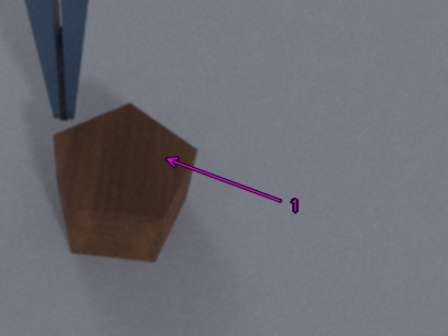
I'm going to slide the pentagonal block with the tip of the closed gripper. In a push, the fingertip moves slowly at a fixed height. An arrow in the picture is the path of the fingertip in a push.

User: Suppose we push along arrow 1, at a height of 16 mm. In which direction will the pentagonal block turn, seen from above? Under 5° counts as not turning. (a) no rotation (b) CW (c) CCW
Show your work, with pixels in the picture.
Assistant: The push goes from [280, 200] to [167, 159].
In the picture, it goes mostly left.
The center of mass is at [120, 186]. Projected to the push's height, it's at [121, 178].
The push's line passes above the center of mass.
Pushing left, above the center of mass, turns it counterclockwise.
Answer: c
